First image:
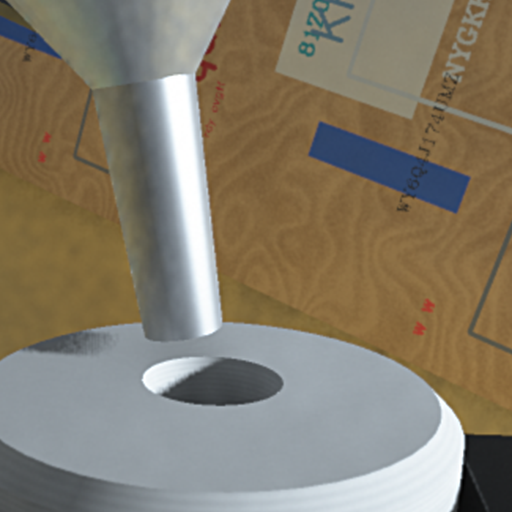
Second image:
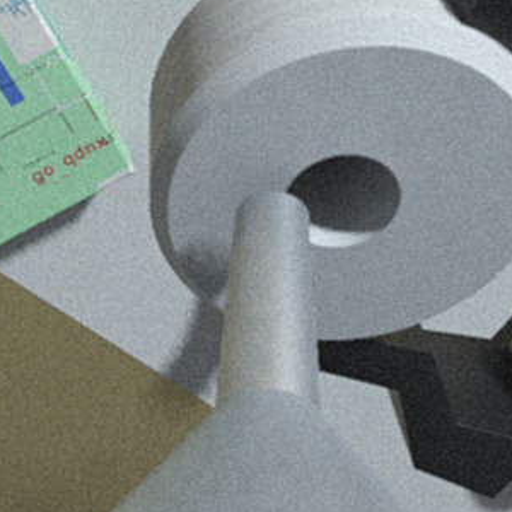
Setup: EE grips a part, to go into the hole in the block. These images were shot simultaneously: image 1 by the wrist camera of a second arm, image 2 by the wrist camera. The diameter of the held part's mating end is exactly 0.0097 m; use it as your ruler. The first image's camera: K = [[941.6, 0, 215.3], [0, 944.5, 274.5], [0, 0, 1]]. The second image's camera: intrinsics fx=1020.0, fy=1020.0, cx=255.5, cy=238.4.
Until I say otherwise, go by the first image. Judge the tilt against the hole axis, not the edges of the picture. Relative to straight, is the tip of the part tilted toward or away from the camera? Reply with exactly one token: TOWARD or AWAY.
TOWARD
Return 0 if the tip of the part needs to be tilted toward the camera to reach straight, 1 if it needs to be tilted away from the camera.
1
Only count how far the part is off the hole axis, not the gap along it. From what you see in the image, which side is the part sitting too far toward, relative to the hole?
The left
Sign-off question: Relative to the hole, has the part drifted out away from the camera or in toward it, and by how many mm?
Out away from the camera, 7.3 mm
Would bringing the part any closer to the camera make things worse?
No
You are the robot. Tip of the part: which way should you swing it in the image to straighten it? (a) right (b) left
b
